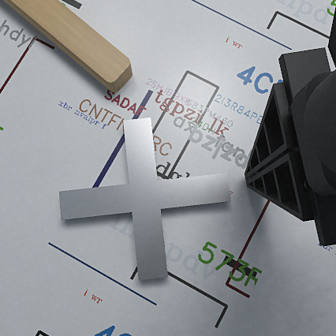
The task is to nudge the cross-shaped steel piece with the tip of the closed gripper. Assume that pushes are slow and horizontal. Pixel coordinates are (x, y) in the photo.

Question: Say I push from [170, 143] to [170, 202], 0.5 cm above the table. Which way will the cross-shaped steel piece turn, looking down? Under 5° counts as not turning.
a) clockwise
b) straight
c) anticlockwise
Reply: a

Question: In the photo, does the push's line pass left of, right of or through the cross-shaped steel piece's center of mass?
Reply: Right of it

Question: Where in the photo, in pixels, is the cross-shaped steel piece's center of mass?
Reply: [145, 196]
